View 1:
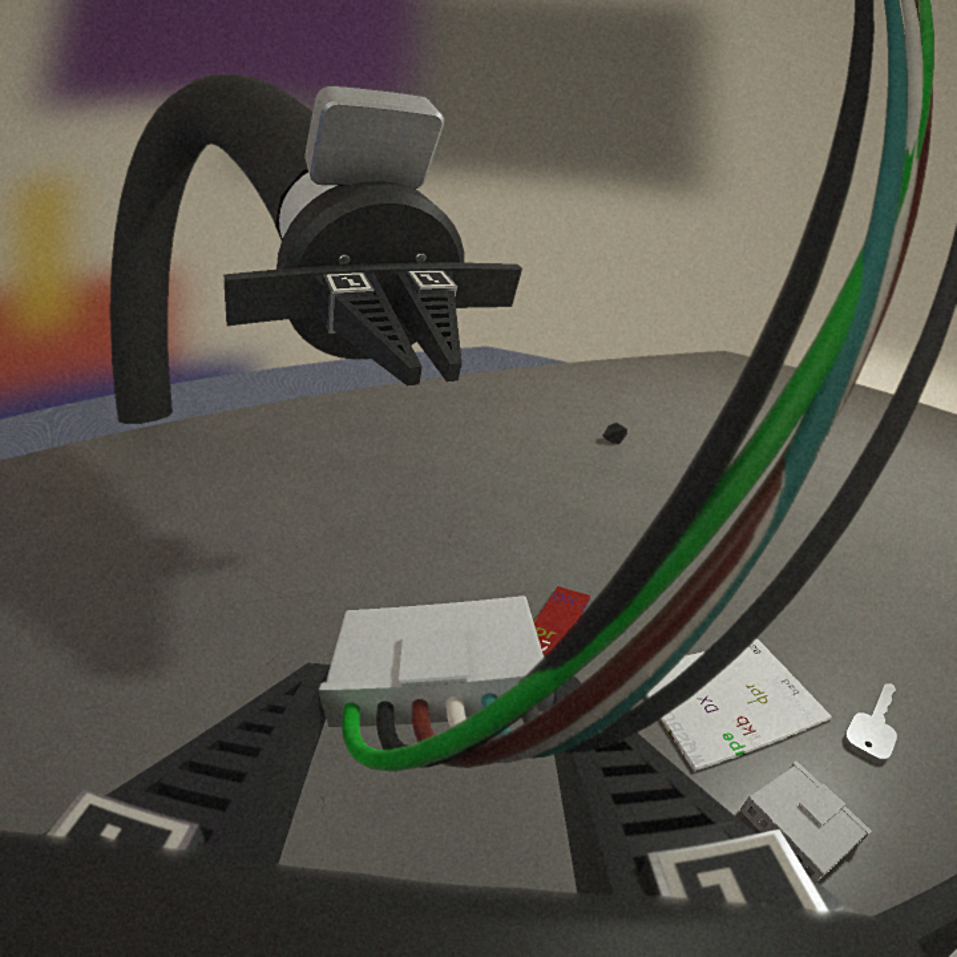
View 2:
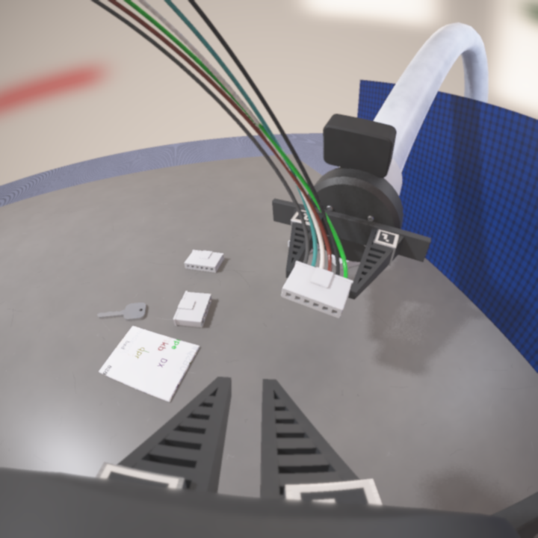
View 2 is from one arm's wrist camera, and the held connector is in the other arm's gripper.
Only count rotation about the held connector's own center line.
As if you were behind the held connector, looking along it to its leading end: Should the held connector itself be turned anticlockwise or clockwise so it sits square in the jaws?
clockwise
